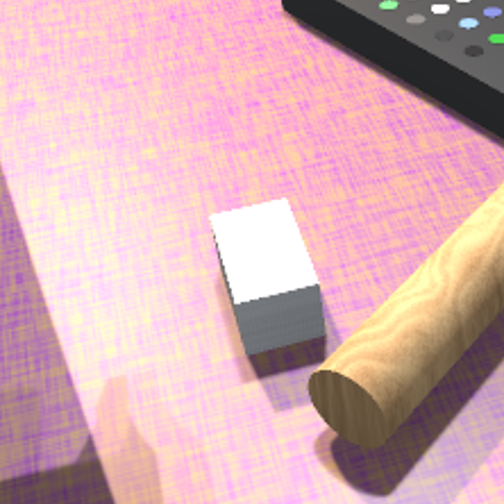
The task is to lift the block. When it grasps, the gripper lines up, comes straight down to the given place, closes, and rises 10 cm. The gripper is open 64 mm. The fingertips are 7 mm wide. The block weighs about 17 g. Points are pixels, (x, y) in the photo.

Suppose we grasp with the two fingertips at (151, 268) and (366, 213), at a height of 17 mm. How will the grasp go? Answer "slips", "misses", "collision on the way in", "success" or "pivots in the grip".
success
